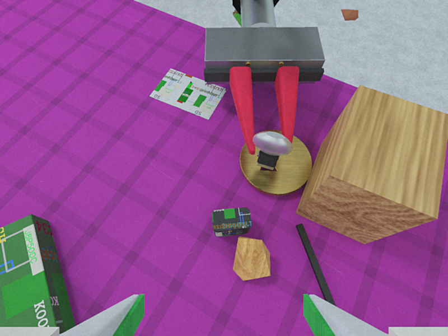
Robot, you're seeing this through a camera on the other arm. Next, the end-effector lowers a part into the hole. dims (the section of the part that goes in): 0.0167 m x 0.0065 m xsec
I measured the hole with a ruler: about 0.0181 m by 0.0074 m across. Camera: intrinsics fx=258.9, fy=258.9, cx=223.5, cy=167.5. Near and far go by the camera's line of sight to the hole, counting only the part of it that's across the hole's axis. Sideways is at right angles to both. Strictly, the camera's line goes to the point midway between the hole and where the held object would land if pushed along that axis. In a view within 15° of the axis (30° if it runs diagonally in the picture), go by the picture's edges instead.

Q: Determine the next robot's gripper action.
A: Tilt the part's top 2.1 degrees to the near side, pivoting on its lower end. Roll it 16.1 degrees counterclockwise, as seen from its top. Move the part 3 mm right and 4 mm to the far side. Then push it straight in.
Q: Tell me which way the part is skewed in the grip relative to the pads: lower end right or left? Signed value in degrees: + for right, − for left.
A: -0.6
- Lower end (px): [265, 165]
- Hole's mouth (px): [268, 167]
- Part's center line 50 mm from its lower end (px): [274, 137]
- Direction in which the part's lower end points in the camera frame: [-0.01, 0.47, 0.88]
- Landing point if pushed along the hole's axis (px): [264, 169]
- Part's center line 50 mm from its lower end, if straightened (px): [274, 139]
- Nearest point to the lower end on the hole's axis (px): [270, 162]
